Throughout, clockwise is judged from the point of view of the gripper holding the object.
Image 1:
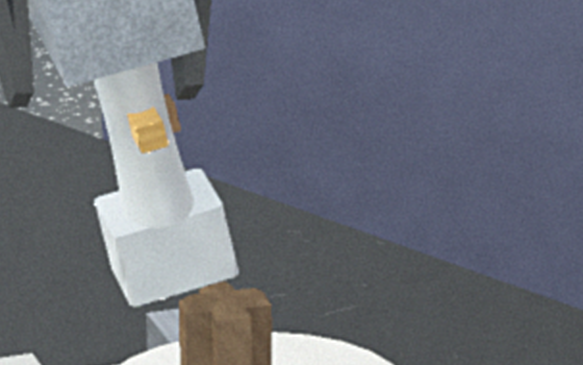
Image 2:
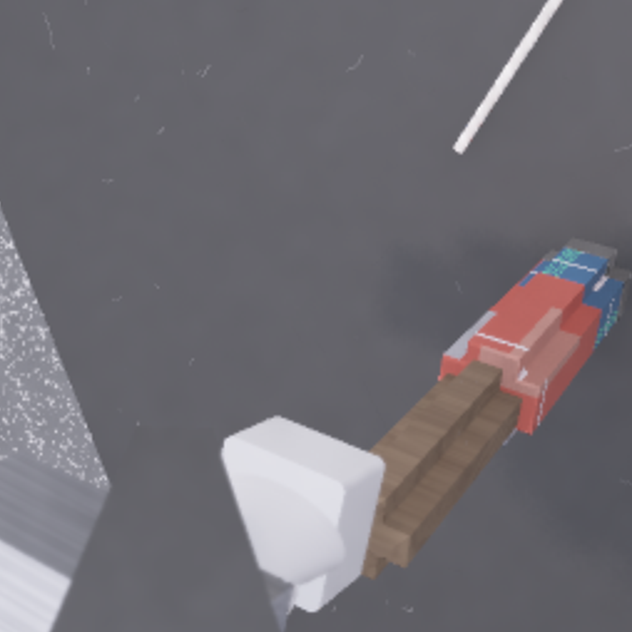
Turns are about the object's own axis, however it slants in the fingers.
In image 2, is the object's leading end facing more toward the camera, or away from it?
away
